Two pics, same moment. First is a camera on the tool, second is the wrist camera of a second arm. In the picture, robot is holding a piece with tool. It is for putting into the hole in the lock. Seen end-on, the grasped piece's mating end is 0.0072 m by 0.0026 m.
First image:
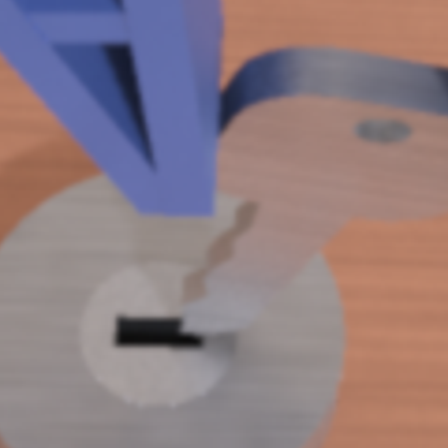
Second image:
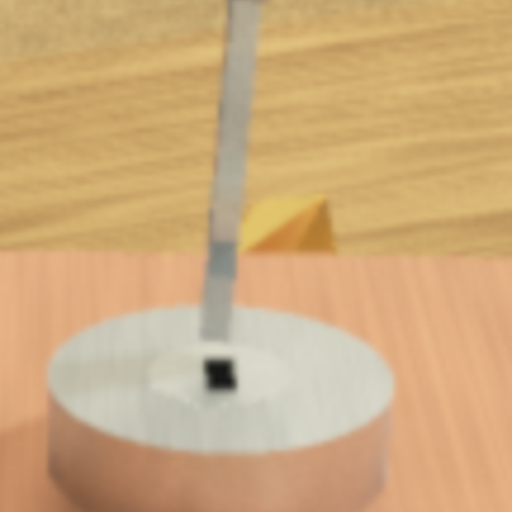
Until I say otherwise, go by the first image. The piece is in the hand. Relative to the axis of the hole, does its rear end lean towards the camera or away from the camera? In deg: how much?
Towards, 5°

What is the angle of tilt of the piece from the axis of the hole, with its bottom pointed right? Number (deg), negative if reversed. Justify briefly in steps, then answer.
Bottom at [194, 318]
50 mm back along its center line: [400, 88]
If it were straight, that would be at [202, 15]
The difference has a component of 198.4 px right
At about 15.32 px/mm, that's 198.4 / 15.32 = 13.0 mm
Its rear end leans asin(13.0 / 50) = 15° that way, so its bottom points left
Answer: -15
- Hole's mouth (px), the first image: [159, 332]
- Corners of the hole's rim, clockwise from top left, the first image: [115, 316], [203, 319], [202, 349], [113, 346]
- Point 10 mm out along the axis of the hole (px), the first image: [158, 284]
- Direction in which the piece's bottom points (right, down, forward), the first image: [-0.37, 0.35, 0.86]
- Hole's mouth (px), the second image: [220, 374]
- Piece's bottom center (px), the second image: [214, 340]
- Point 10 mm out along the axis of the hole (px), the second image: [223, 273]
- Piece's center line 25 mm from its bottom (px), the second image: [238, 68]
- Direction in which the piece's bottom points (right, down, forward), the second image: [-0.08, 0.95, 0.29]
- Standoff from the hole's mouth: 2.2 mm
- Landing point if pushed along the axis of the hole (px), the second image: [213, 361]
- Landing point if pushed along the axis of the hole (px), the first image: [194, 328]

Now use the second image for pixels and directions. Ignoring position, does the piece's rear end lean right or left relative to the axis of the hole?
Right

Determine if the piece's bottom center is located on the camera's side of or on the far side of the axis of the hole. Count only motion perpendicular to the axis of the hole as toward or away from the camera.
Far side

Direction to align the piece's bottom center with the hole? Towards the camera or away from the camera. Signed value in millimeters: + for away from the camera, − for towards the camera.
-2.9
